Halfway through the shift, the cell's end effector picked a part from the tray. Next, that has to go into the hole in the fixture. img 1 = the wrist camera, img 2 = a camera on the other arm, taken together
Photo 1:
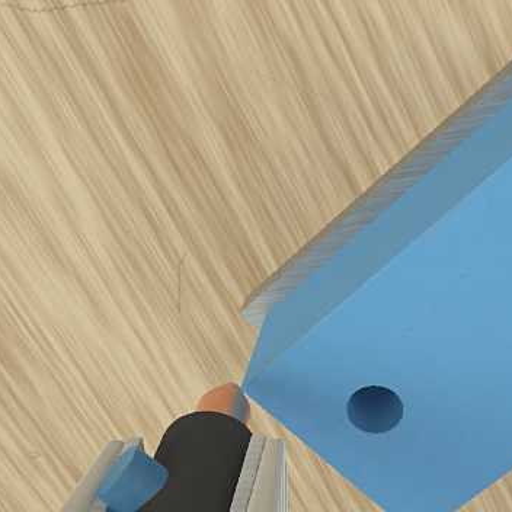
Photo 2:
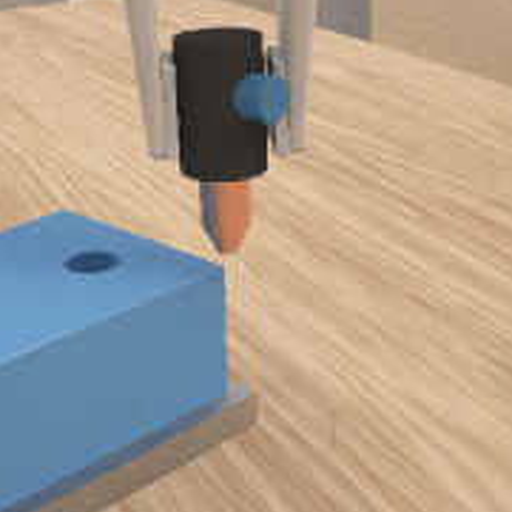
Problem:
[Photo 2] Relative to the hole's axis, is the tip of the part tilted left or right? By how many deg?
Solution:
0.6° right
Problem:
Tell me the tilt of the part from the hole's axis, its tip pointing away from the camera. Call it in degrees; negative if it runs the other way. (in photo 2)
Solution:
-0.4
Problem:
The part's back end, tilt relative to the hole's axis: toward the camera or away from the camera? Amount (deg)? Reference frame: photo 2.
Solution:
0.4° away
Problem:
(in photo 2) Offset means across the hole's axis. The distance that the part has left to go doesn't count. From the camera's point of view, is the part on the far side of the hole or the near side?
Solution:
The near side
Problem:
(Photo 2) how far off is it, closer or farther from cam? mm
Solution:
closer, 7.5 mm
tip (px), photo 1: x=230, y=390
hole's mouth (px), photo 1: x=374, y=410
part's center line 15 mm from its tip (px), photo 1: x=209, y=452
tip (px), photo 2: x=227, y=251
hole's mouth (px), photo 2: x=92, y=261
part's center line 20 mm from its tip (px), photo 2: x=222, y=138
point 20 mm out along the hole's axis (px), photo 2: x=83, y=155
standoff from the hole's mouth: 3.7 mm
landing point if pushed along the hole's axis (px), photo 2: x=228, y=270
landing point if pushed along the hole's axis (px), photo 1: x=235, y=377
